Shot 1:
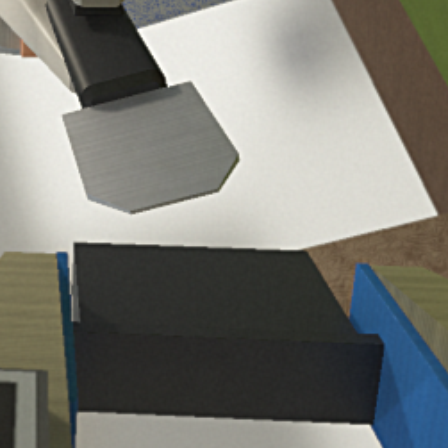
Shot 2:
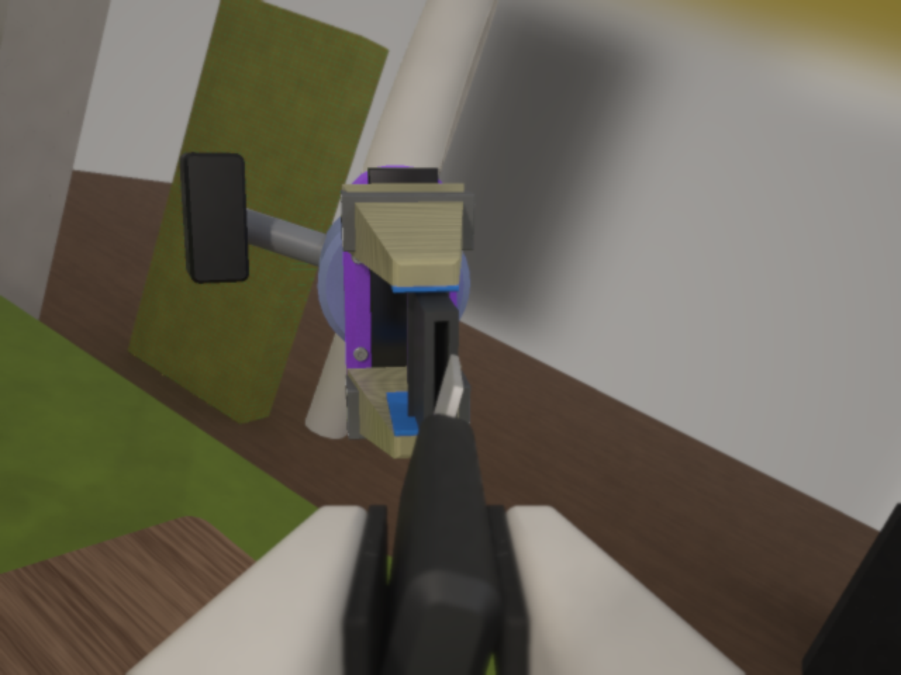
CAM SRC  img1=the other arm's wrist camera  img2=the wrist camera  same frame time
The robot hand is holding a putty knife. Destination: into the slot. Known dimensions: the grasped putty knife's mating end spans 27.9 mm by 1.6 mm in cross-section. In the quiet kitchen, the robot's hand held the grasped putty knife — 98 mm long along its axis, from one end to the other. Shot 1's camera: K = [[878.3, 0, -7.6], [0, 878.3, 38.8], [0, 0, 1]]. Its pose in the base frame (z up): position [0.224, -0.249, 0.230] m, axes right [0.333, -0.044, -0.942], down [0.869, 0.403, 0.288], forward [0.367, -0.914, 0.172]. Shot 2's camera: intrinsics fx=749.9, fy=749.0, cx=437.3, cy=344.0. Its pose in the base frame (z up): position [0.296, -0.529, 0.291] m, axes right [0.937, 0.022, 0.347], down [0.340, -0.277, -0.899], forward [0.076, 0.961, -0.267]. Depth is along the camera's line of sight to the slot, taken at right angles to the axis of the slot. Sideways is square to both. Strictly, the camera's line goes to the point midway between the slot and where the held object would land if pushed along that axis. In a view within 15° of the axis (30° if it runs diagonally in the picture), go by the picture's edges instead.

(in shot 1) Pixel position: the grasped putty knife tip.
[174, 201]
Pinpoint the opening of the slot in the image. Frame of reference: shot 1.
[187, 271]
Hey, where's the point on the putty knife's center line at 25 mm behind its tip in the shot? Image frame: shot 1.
[140, 130]
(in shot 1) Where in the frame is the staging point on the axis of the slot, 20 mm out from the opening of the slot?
[168, 212]
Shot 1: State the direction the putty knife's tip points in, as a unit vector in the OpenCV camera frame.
[0.07, 0.38, -0.92]
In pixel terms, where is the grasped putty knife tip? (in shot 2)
[437, 408]
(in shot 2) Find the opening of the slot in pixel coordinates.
[441, 380]
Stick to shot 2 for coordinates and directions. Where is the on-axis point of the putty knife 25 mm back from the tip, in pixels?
[436, 442]
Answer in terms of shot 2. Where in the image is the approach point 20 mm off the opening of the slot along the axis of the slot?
[454, 411]
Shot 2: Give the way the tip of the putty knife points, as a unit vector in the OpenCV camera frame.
[0.00, -0.16, 0.99]
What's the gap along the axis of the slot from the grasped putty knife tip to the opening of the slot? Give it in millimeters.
17.2 mm
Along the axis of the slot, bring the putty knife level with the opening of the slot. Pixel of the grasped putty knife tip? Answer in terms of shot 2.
[427, 383]
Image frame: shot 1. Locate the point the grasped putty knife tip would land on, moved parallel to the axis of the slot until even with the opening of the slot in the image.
[191, 250]
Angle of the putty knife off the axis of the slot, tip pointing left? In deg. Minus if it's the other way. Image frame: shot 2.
-4.9
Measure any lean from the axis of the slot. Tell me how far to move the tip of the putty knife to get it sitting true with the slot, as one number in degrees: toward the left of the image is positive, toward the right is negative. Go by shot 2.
4.9°
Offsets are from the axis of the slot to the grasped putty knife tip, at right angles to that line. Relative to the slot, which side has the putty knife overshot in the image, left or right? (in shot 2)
Left
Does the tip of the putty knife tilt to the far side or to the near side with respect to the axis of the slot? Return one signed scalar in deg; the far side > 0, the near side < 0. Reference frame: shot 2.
9.6
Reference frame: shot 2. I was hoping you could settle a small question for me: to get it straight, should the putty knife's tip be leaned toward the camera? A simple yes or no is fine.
Yes
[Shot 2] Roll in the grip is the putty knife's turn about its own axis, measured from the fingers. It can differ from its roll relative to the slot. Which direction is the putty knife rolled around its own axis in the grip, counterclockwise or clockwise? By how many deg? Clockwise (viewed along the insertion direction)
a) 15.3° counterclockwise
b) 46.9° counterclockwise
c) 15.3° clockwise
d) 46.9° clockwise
c
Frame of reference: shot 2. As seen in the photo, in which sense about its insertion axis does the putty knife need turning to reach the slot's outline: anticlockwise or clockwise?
anticlockwise
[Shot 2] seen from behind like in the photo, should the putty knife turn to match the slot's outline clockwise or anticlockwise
anticlockwise
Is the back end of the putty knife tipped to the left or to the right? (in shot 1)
left
